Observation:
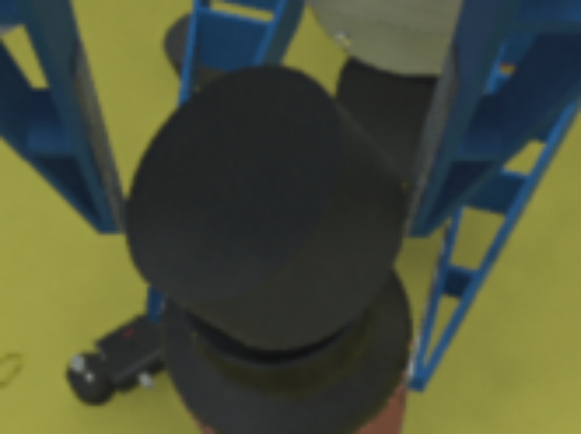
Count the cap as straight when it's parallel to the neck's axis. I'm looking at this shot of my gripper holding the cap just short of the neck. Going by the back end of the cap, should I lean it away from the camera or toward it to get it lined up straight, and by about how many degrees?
Toward the camera, 8°
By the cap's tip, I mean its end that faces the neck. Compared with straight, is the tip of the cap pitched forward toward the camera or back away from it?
The tip is pitched forward toward the camera.
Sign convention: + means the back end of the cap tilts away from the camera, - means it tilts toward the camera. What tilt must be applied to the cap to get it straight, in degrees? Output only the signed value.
-8
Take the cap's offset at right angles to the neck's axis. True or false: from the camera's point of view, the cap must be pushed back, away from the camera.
True
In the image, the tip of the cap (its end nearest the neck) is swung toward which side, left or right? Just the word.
right
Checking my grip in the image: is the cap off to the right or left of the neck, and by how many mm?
Right, 6.1 mm
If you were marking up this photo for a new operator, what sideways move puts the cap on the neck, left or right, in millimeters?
Left, 6.1 mm
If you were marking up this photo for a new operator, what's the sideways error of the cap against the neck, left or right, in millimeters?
Right, 6.1 mm
